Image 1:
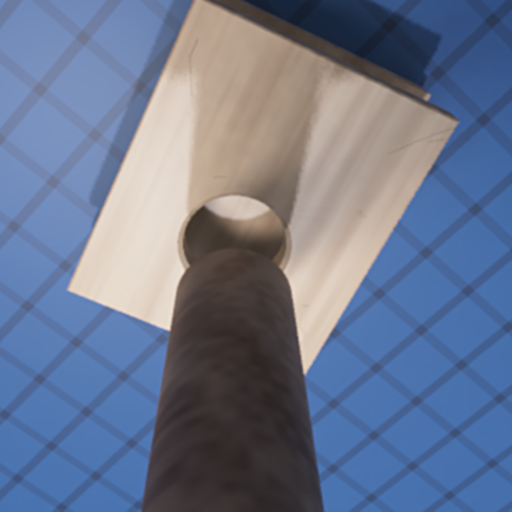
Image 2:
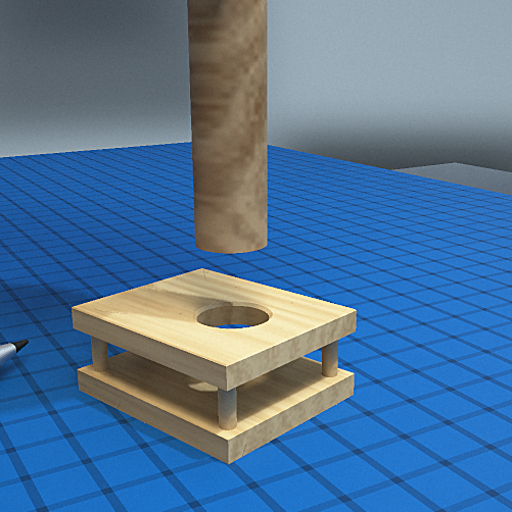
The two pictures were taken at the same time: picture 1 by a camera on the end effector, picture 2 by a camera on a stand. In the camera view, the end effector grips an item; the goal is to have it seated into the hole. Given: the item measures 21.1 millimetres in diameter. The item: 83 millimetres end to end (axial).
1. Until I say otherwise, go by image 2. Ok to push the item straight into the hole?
Yes. It's lined up and straight, so guide it straight in.
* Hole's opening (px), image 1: [234, 246]
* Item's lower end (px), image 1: [233, 301]
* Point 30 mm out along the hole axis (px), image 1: [234, 325]
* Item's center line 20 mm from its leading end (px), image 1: [233, 369]
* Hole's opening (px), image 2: [232, 314]
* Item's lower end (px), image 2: [231, 243]
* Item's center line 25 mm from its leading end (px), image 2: [229, 157]
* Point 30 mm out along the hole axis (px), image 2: [230, 217]
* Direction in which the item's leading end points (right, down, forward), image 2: [0.01, 0.95, 0.32]
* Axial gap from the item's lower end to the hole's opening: 22.1 mm
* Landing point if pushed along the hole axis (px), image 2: [232, 314]
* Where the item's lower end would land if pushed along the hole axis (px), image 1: [234, 246]
